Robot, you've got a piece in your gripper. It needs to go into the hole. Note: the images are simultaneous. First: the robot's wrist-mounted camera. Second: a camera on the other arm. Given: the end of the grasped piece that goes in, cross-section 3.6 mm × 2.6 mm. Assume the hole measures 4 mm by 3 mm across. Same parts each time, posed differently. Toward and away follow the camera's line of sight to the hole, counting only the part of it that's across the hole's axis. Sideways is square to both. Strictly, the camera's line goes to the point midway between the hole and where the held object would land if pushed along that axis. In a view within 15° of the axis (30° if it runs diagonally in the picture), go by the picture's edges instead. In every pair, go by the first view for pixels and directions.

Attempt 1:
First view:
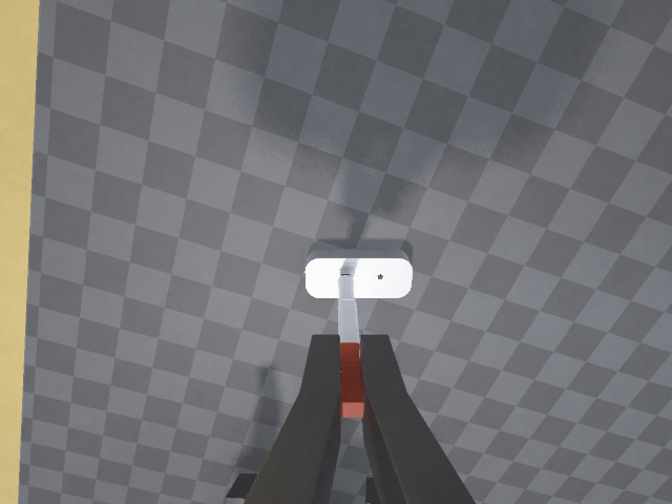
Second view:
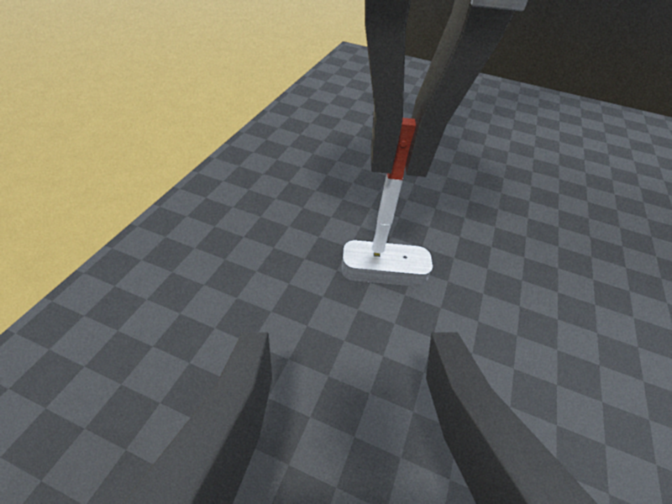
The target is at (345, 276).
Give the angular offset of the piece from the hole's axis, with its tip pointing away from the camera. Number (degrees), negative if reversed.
0.0

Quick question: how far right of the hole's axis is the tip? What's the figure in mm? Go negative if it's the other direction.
0
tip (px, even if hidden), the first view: (345, 277)
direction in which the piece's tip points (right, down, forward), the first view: [0.00, -0.40, 0.92]

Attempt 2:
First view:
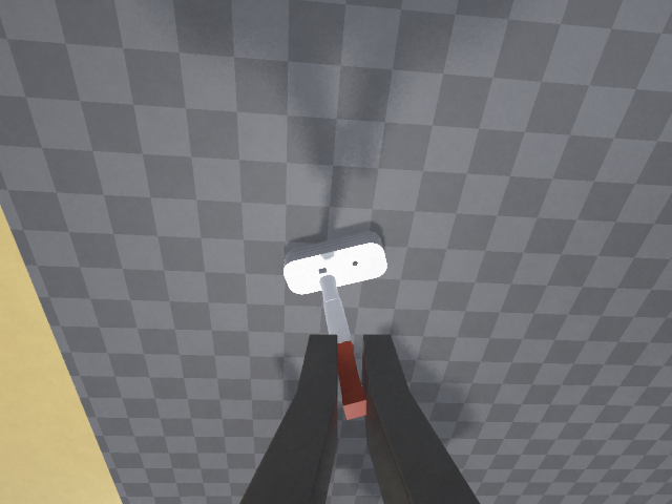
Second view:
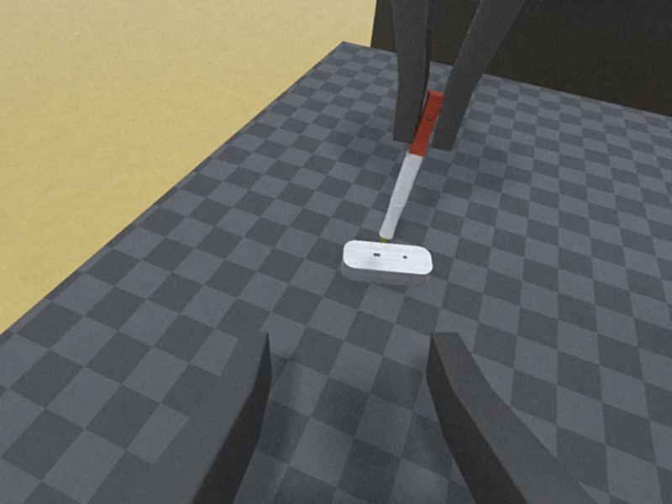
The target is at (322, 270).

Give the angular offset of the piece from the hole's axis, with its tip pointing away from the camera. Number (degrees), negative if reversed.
8.9

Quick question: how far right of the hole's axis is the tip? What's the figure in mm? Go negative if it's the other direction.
2
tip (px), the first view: (326, 276)
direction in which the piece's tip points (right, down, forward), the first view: [-0.12, -0.41, 0.91]

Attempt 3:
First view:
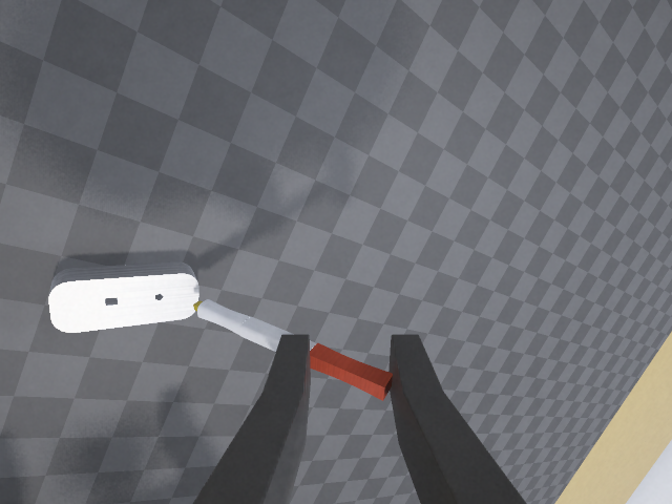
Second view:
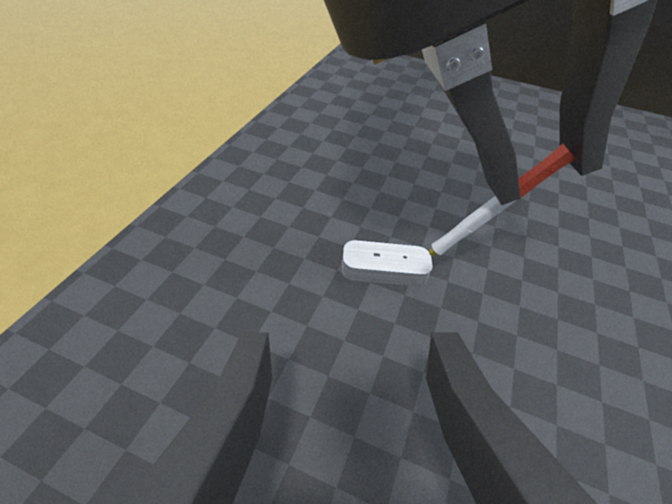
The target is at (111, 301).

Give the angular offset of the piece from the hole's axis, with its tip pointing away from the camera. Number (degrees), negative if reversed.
-3.0

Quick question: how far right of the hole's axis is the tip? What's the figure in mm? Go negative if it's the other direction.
29
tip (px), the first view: (195, 304)
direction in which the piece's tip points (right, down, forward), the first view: [-0.87, -0.26, 0.42]

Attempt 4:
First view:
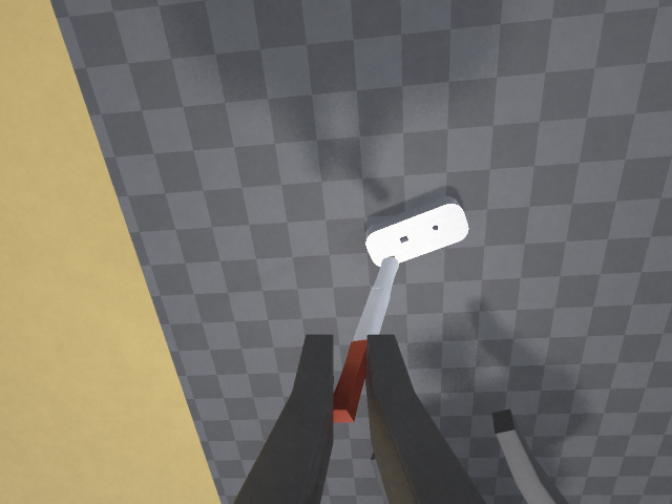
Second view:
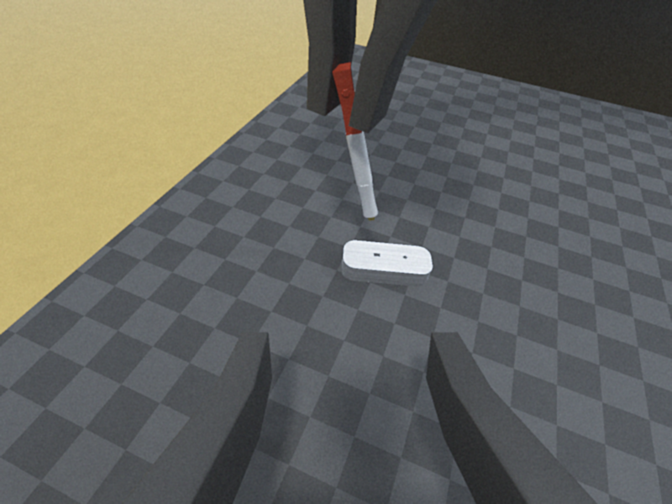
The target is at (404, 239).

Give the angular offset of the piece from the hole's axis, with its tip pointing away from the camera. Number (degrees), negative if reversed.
-5.8

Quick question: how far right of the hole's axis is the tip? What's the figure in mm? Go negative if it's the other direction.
-7
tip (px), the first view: (392, 257)
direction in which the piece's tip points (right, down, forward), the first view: [0.29, -0.55, 0.78]

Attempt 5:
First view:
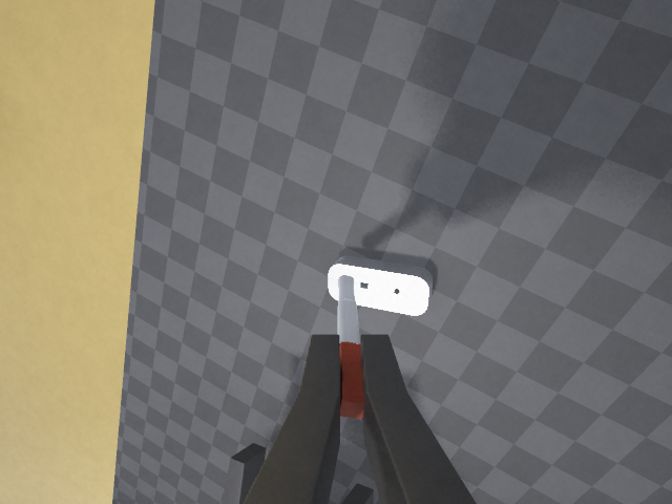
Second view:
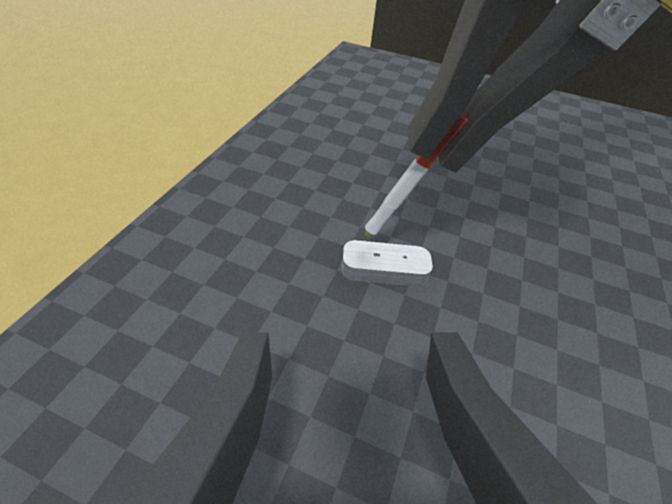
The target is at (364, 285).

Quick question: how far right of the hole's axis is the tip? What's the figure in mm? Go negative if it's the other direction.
-10
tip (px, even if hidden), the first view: (345, 277)
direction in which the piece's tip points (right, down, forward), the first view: [0.00, -0.40, 0.92]
